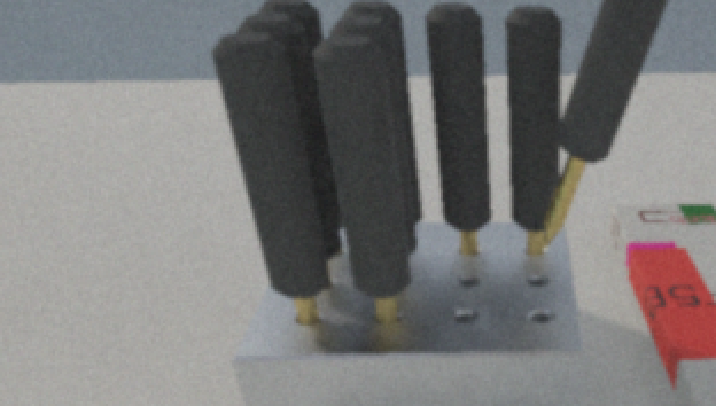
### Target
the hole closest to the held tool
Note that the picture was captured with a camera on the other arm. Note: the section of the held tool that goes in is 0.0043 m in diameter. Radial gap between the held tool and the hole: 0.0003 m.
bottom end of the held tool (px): (544, 248)
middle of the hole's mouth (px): (538, 281)
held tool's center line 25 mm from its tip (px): (584, 139)
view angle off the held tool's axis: 71.5 degrees
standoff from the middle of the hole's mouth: 8.7 mm
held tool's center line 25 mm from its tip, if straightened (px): (544, 134)
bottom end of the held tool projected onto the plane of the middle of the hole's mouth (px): (544, 283)
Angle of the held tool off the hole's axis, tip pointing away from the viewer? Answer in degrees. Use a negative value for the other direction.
-5.0
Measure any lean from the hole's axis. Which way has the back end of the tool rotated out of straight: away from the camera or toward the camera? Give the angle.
Away from the camera, 5.0°
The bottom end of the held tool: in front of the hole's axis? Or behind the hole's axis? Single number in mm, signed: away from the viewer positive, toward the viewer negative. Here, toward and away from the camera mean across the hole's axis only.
-1.3
